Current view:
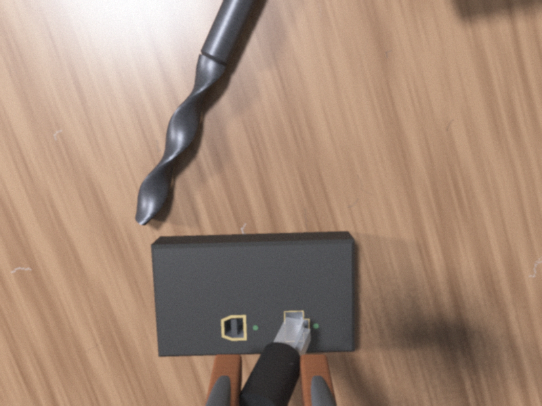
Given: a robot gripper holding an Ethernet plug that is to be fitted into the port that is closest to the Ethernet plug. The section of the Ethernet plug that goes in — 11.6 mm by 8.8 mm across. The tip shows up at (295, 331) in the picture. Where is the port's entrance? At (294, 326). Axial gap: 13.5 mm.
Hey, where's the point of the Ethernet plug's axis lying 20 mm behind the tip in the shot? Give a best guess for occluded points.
(277, 369)

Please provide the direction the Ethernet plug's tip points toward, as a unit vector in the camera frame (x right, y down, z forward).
[0.33, -0.38, 0.87]

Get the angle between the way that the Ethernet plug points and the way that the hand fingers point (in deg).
22

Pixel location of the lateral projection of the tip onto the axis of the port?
(296, 341)

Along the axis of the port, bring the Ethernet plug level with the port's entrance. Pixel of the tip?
(293, 316)

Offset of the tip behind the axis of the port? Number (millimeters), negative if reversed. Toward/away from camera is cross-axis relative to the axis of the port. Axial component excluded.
-4

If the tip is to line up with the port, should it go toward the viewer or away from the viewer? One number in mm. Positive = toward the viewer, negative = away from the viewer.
-4

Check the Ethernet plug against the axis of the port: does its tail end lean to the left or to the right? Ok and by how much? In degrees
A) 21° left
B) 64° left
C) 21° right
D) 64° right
A

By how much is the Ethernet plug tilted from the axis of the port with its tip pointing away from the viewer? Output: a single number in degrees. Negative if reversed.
-12

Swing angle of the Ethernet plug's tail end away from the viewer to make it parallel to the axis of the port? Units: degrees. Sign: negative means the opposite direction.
-12

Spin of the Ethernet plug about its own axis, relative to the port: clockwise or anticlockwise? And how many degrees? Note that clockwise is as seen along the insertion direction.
2° clockwise

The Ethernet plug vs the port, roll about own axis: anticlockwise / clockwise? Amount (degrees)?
2° clockwise
